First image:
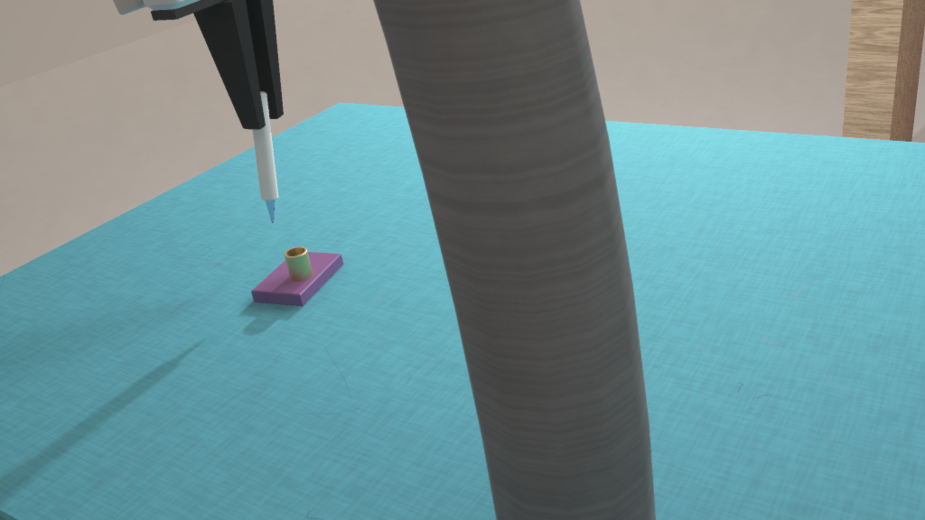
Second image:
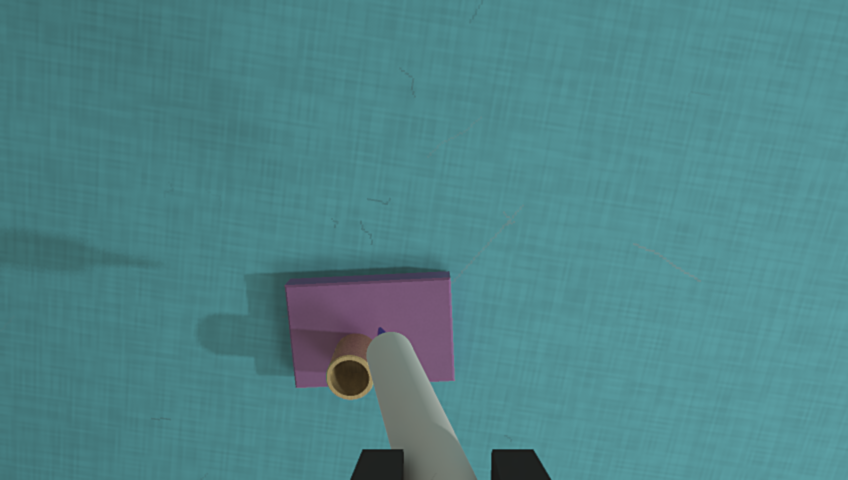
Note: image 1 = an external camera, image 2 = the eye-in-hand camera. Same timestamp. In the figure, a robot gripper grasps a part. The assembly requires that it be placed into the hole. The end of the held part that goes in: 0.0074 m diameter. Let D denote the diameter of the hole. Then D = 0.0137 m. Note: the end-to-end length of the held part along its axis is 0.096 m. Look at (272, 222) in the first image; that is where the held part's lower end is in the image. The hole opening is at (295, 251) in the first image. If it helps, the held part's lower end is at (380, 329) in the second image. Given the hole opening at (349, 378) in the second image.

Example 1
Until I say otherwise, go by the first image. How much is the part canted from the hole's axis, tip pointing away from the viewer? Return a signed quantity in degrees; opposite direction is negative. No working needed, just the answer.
-10
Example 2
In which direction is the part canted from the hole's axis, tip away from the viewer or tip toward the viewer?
toward
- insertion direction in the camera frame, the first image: [0.14, 0.88, 0.46]
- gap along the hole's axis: 16 mm
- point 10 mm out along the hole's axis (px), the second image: (345, 392)
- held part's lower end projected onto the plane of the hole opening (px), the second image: (383, 311)
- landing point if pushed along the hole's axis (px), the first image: (277, 241)
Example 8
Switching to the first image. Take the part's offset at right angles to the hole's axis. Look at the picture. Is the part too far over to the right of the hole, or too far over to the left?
left
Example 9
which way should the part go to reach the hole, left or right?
right
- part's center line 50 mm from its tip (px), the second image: (410, 409)
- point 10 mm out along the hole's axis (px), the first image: (292, 239)
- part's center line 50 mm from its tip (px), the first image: (264, 156)
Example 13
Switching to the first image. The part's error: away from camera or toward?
Away from the camera.
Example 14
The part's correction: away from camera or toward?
Toward the camera.
